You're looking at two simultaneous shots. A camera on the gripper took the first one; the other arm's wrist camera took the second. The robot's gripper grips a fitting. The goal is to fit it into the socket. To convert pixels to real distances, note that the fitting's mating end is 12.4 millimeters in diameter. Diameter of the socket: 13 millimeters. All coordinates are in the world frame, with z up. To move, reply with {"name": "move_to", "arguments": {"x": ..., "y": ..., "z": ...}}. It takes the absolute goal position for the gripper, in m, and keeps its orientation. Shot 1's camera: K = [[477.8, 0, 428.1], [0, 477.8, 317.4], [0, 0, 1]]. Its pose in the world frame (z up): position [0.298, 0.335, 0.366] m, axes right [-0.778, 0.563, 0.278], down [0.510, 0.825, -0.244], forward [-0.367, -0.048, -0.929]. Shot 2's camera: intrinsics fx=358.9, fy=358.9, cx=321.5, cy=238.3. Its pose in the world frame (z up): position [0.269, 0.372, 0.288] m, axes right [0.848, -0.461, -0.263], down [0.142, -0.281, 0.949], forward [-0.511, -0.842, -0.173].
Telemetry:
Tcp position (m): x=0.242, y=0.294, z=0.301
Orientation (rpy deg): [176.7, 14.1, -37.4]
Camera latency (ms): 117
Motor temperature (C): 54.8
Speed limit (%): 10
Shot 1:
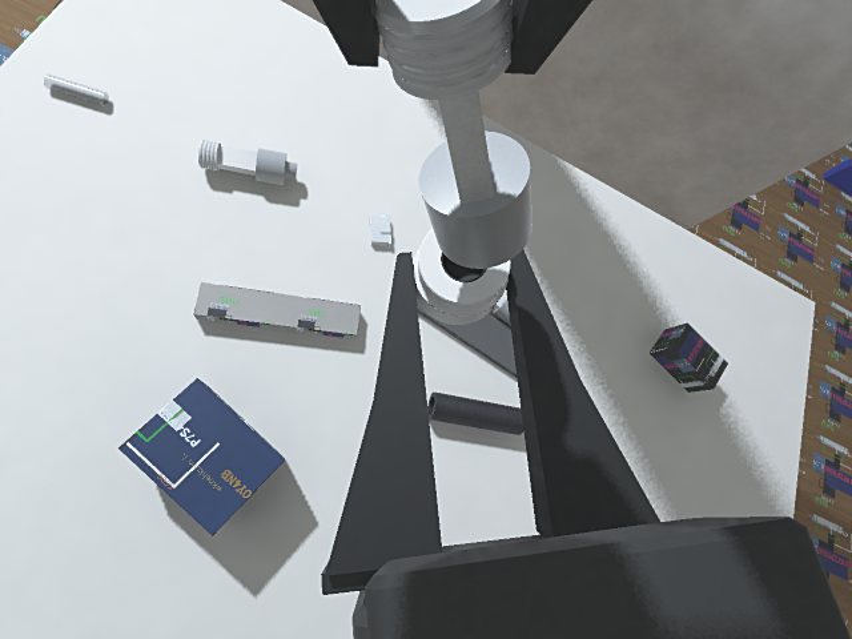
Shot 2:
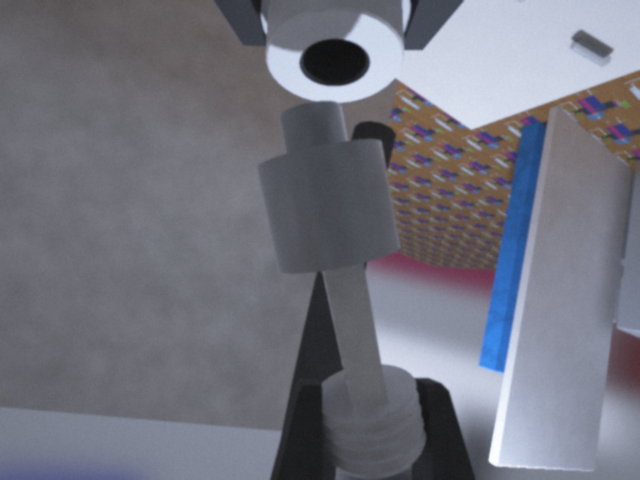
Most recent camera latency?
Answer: 117 ms
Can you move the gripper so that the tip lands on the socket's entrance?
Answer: {"name": "move_to", "arguments": {"x": 0.243, "y": 0.292, "z": 0.289}}
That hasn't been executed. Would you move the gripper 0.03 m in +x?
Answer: {"name": "move_to", "arguments": {"x": 0.272, "y": 0.294, "z": 0.301}}
